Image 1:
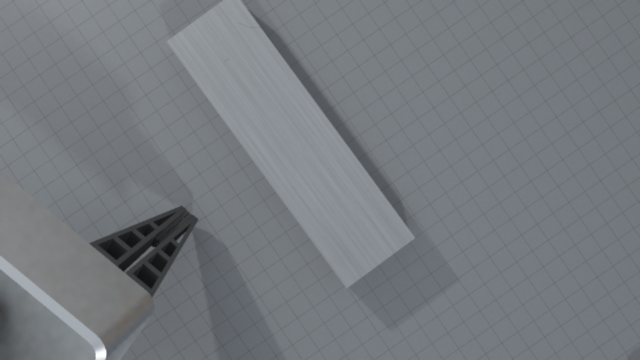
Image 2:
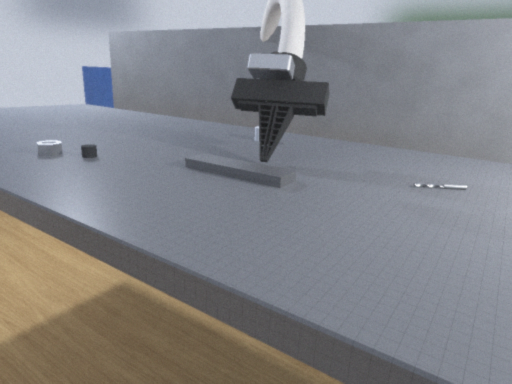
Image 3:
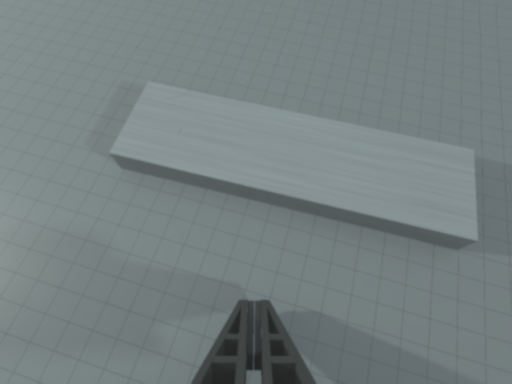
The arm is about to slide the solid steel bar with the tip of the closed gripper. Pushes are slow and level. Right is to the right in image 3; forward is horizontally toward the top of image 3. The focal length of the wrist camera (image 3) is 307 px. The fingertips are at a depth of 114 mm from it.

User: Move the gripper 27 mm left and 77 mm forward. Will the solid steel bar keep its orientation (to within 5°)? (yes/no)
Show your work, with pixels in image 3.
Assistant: The push goes from (254, 307) to (198, 135).
In image 3, it goes mostly up.
The center of mass is at (291, 159).
The push's line passes left of the center of mass.
Pushing up, left of the center of mass, turns it clockwise.
Answer: no
